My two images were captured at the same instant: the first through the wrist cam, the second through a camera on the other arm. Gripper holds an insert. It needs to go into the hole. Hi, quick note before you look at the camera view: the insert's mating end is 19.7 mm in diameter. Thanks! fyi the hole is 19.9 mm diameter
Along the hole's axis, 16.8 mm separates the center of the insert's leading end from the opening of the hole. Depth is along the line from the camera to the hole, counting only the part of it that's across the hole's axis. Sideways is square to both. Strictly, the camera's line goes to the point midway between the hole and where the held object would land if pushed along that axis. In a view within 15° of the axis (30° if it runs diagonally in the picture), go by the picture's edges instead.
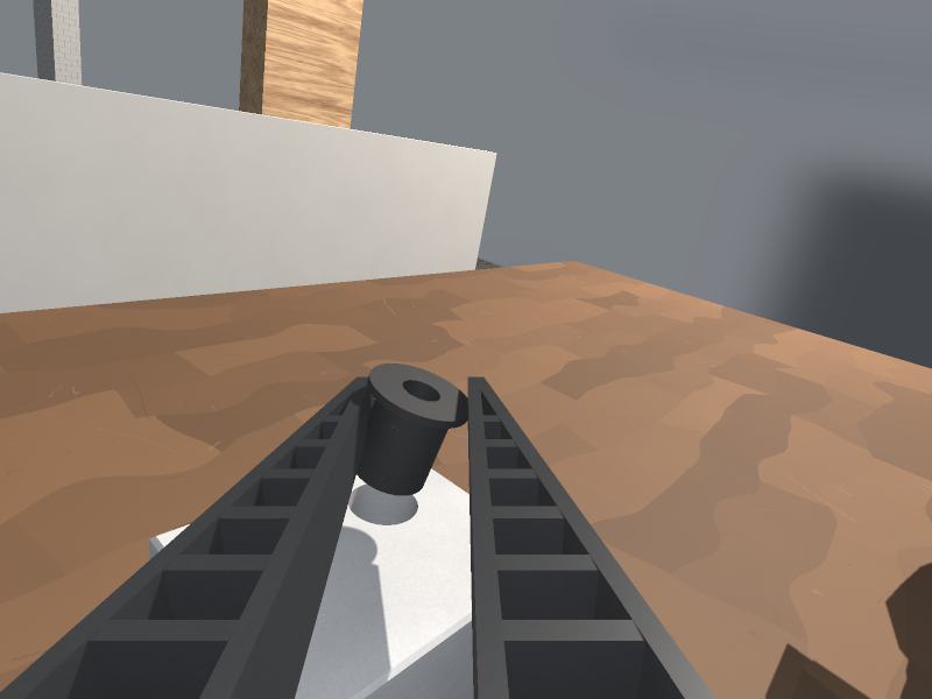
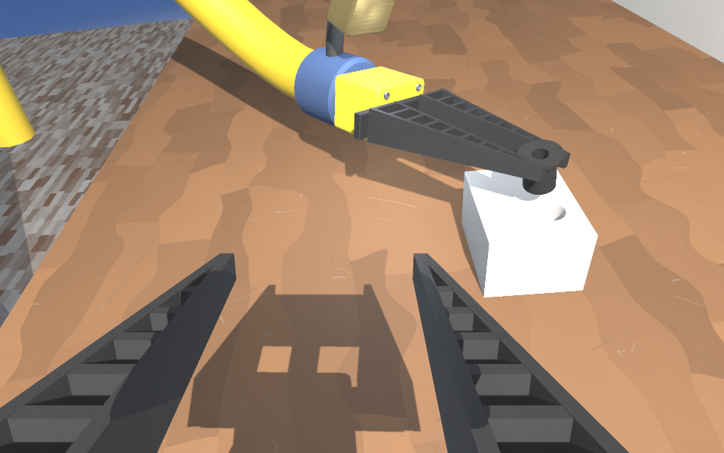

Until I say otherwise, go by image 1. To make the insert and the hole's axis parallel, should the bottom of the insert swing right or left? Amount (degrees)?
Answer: Right, 12 degrees
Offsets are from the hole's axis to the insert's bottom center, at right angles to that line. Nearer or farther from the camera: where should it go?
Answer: farther
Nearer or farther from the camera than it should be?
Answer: nearer
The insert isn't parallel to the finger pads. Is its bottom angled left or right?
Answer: Left
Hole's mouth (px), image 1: (383, 502)
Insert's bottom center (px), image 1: (388, 470)
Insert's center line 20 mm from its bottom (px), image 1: (415, 405)
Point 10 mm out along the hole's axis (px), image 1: (387, 472)
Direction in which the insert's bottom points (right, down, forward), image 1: [-0.37, 0.87, 0.32]
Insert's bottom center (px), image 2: (539, 183)
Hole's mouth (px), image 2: (549, 210)
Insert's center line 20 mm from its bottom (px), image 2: (540, 159)
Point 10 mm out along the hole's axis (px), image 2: (552, 198)
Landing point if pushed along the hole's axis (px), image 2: (535, 205)
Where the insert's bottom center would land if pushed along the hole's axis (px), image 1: (380, 524)
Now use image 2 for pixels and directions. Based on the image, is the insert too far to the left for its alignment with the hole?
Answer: Yes
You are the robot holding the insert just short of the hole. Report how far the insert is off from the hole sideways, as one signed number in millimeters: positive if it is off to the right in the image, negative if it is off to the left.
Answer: -9 mm
